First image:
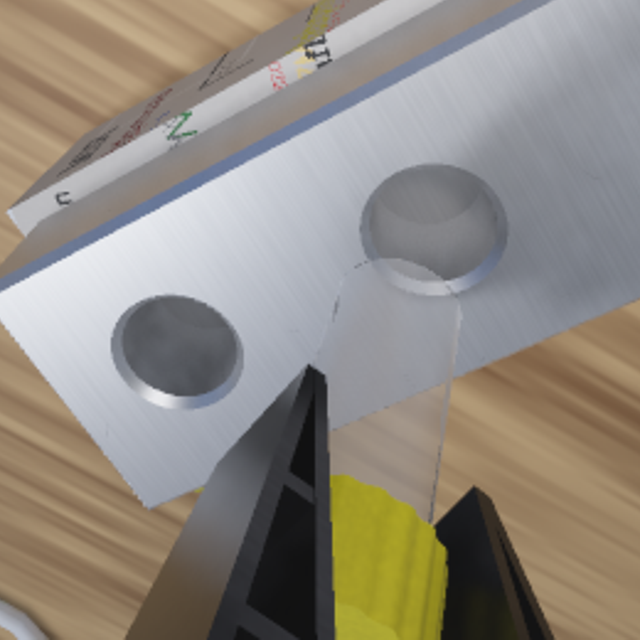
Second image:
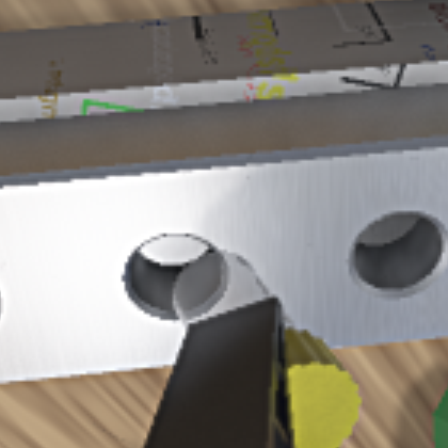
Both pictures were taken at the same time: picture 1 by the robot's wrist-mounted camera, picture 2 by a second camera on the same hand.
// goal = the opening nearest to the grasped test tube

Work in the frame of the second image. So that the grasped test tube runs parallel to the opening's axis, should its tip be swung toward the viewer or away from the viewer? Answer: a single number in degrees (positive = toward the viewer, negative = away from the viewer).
+5

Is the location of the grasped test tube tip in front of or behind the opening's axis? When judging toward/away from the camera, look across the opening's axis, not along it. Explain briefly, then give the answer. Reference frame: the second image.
The second image: tip at (213, 289), opening at (175, 278)
The first image: tip at (399, 301), opening at (433, 231)
Let g be the gap along the axis, d the offset away from the second image's camera, and s the offset to the right in the second image
s ≈ 7.1 mm
In the second image it looks 2.4 mm out along the axis: 0.57 g + 0.82 d - 0.03 s = 2.4
In the first image it looks 9.0 mm out along the axis: 0.49 g - 0.81 d + 0.33 s = 9.0
Solving: g = 8.8 mm, d = -2.9 mm
Final answer: in front
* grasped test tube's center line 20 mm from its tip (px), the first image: (369, 429)
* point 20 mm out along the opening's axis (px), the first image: (441, 315)
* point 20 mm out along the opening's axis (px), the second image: (179, 340)
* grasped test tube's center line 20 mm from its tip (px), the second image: (248, 343)
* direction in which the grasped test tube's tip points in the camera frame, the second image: [-0.35, -0.53, 0.77]
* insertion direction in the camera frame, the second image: [-0.11, -0.64, 0.76]
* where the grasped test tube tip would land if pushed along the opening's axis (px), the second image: (210, 263)
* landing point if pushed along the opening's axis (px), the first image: (399, 266)

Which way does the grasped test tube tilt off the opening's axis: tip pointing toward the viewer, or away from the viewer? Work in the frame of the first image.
toward

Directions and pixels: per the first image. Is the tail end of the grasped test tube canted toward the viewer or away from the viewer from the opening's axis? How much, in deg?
11° away
